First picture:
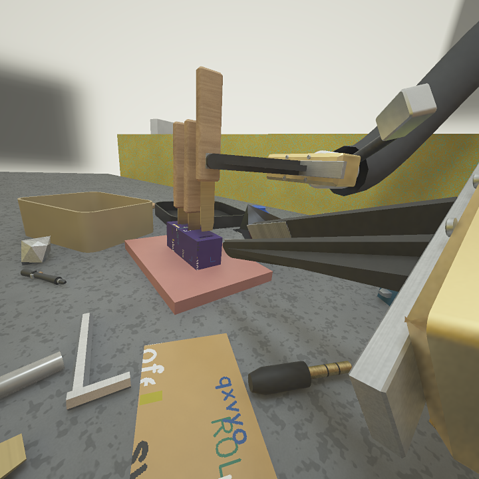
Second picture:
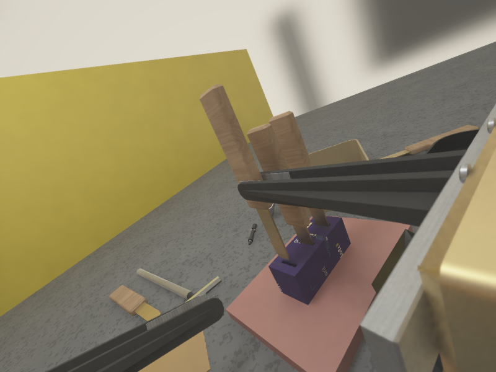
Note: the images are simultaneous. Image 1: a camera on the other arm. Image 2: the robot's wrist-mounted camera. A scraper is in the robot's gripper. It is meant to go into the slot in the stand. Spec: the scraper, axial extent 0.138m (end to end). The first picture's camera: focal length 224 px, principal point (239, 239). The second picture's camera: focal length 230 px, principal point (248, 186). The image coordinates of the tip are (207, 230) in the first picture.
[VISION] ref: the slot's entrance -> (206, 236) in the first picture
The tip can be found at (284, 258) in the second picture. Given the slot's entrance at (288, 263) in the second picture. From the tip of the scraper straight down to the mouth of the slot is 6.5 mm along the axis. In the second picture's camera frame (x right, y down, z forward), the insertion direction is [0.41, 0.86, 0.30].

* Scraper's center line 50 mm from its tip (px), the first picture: (207, 180)
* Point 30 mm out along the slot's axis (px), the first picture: (207, 207)
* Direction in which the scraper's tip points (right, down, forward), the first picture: [-0.06, 0.95, 0.30]
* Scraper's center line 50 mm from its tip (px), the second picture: (260, 205)
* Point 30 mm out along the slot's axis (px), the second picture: (274, 233)
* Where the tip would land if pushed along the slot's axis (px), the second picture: (287, 264)
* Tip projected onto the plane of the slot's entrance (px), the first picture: (206, 237)

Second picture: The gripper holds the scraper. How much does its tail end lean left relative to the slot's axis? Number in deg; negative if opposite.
-1.2

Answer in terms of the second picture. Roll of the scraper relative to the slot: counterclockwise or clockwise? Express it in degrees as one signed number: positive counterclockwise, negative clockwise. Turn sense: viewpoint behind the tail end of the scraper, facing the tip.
-3.0

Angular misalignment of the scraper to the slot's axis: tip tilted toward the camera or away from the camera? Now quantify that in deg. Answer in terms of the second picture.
Toward, 1.4 degrees

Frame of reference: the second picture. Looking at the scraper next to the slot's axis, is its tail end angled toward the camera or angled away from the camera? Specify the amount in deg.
Away, 1.4 degrees

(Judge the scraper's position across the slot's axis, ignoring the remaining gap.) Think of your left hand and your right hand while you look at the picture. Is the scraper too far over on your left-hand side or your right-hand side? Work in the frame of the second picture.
It's too far over on the left-hand side.

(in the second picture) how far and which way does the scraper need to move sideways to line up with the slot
1.6 mm right

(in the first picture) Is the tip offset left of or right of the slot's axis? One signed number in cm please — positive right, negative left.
0.05
